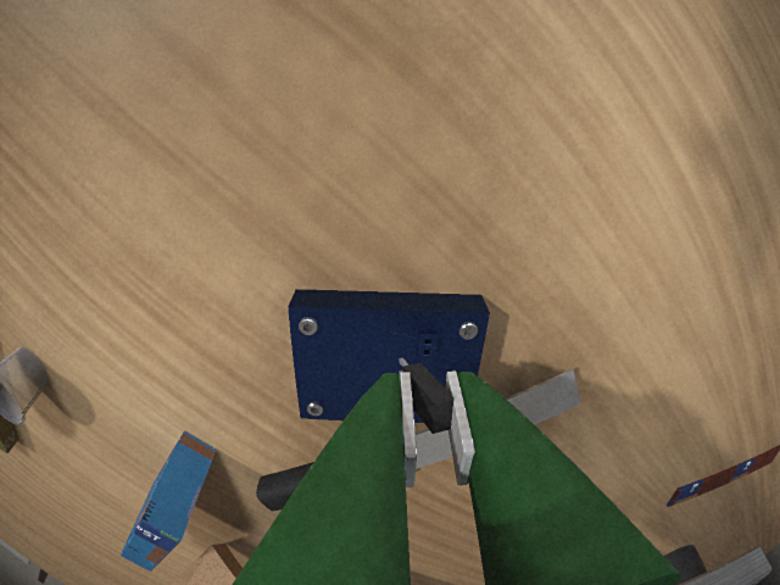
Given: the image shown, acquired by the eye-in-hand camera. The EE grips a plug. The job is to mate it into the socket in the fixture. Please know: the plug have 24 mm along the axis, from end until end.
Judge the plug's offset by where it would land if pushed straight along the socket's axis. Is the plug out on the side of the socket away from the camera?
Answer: No
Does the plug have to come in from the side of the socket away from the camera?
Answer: No
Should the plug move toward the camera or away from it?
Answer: away
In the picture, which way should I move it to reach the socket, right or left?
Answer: right
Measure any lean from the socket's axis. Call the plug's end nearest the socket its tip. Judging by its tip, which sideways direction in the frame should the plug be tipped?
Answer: Right
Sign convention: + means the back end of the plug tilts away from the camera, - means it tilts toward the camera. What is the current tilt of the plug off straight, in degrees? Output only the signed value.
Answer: -7
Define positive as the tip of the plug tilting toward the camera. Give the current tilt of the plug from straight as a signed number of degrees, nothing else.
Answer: -7
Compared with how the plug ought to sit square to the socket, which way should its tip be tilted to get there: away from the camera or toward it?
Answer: Toward it
